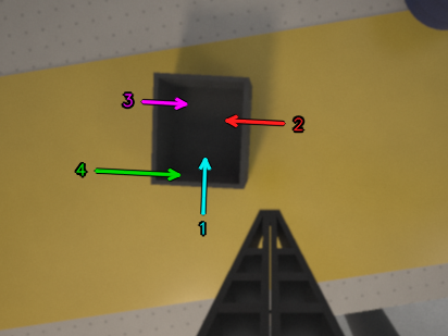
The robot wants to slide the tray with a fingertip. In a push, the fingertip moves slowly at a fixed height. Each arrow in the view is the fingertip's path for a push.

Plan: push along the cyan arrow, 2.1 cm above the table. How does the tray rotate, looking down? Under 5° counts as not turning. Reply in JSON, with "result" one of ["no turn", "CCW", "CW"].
{"result": "no turn"}
